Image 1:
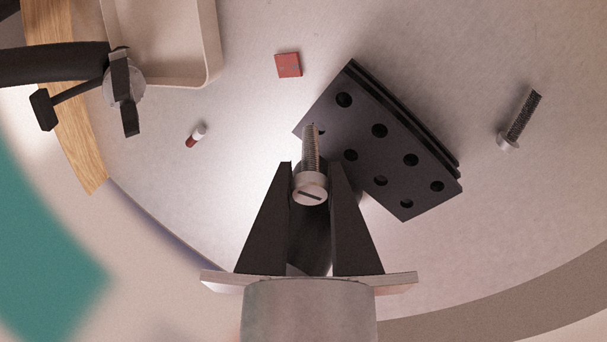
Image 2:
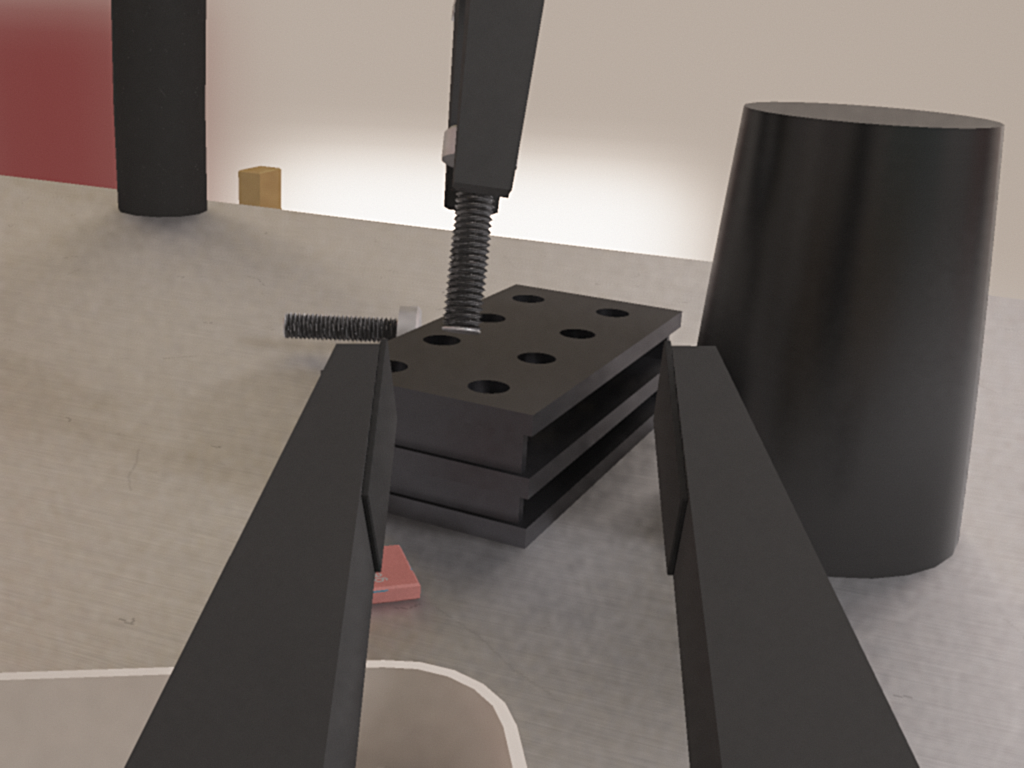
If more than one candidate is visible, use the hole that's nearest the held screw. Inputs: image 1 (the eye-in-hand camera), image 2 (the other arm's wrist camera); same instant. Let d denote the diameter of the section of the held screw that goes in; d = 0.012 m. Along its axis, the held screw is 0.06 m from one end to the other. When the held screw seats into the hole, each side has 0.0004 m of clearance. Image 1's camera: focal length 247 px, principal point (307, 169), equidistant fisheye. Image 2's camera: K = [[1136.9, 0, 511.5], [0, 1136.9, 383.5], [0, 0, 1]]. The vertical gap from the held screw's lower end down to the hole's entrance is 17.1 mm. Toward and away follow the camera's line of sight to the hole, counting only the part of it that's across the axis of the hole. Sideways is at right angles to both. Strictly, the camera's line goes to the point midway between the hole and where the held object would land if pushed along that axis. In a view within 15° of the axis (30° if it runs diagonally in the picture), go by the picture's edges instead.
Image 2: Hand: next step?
Tilt the held screw's back end 3.6 deg left and 21.4 deg closer to the camera, pivoting on its tip. Move the held screw 9.0 mm right and 1.2 mm farther from the camera. Then guide it straight in.
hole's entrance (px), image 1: (318, 128)
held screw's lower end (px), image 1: (310, 129)
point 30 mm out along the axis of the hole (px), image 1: (304, 149)
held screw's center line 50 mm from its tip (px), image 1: (310, 182)
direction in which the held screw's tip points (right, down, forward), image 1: [0.01, -0.75, 0.66]
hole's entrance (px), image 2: (488, 386)
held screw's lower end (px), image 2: (460, 331)
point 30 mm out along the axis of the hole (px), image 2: (493, 289)
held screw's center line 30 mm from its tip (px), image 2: (471, 231)
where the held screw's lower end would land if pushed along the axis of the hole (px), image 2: (458, 386)
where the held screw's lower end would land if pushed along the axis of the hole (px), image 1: (318, 118)
